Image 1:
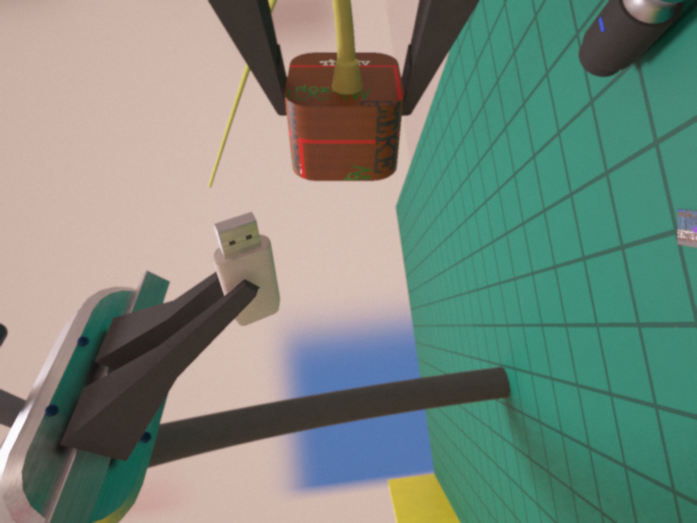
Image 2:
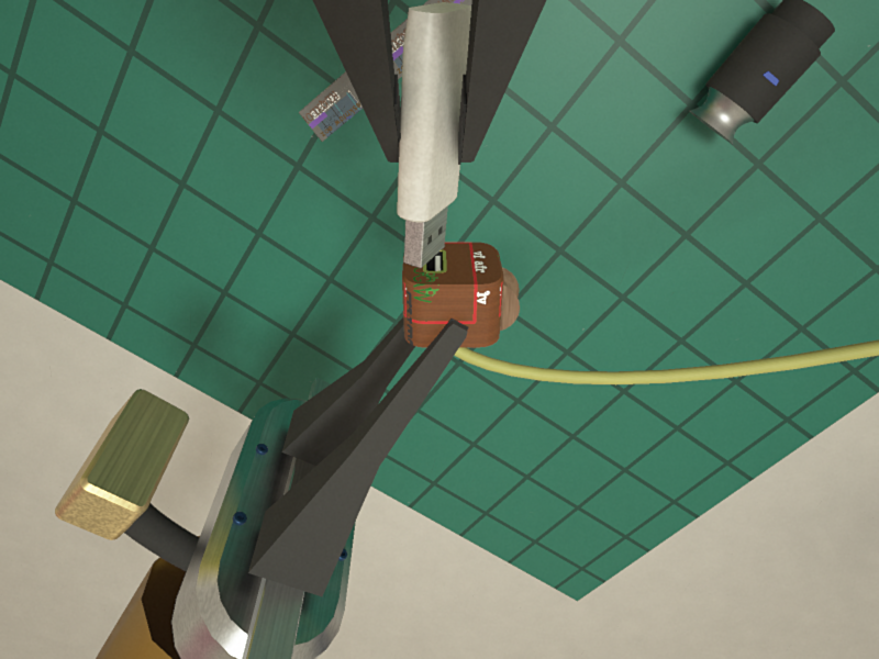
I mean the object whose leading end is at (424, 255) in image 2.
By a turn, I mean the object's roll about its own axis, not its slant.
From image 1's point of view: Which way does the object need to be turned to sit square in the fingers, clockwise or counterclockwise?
clockwise
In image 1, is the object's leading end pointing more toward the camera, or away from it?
toward
